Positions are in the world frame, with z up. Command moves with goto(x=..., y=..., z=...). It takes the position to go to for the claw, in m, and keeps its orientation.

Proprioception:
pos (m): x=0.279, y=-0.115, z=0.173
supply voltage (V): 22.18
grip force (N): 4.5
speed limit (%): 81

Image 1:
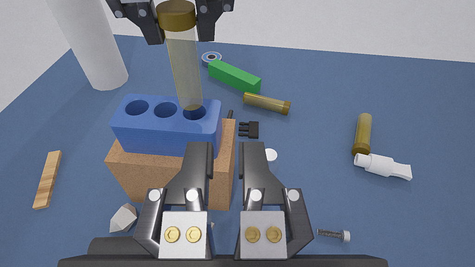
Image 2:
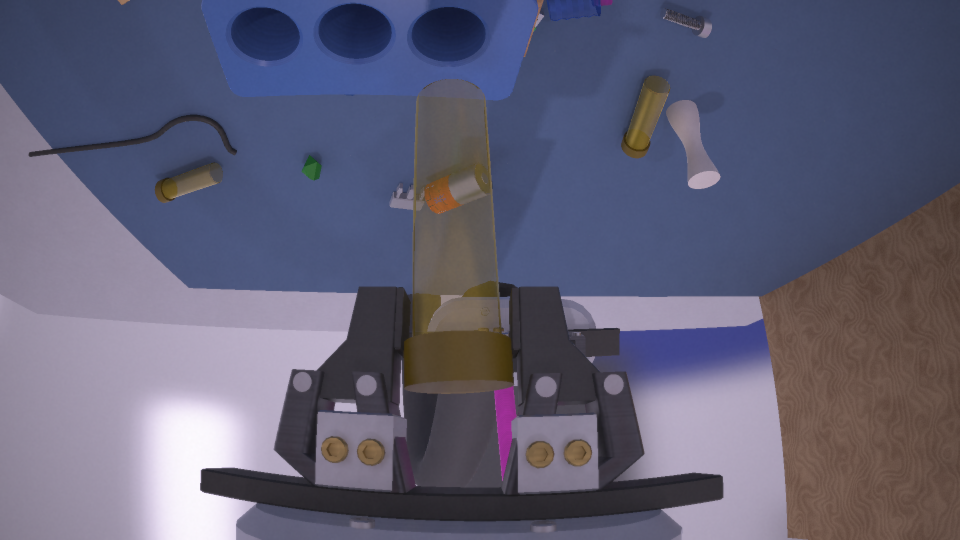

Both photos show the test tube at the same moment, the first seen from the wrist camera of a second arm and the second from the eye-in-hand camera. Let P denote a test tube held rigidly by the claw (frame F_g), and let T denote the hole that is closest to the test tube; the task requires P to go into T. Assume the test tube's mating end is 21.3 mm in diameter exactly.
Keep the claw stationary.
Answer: goto(x=0.279, y=-0.115, z=0.173)
